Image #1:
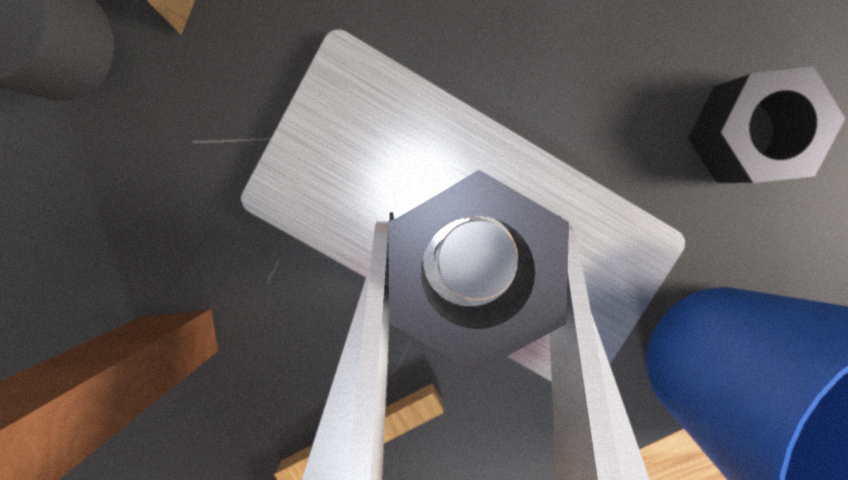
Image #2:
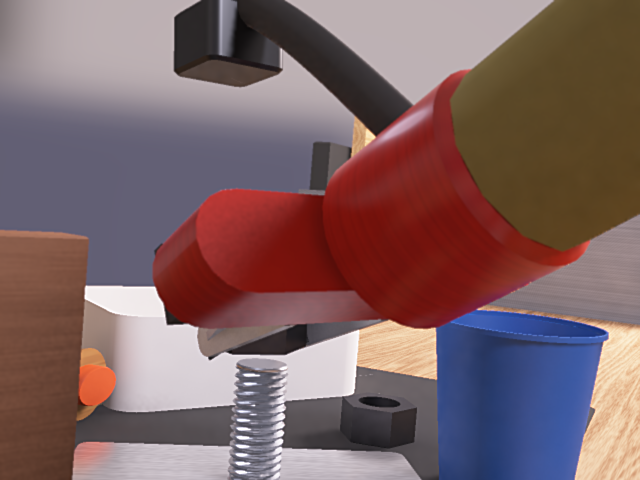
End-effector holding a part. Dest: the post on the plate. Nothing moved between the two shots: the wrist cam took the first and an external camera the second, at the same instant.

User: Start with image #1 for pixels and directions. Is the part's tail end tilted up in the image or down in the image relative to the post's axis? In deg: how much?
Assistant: up, 0.8 degrees
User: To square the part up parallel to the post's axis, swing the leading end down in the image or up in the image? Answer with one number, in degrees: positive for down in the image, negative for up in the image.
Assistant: -0.8
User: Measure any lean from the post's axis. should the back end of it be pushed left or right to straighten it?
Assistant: right
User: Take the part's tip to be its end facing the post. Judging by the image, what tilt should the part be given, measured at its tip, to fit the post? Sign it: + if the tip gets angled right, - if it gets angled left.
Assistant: -2.1°
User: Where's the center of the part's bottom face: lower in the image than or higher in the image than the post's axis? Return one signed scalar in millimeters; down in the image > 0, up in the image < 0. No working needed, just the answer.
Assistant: -1.1
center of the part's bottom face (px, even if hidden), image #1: (470, 259)
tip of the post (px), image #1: (478, 260)
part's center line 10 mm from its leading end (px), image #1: (474, 267)
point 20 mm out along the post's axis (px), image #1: (492, 277)
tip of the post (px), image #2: (262, 363)
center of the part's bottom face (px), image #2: (256, 346)
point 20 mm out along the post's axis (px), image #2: (266, 309)
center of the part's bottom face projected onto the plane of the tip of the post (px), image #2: (254, 363)
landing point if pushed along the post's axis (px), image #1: (467, 255)
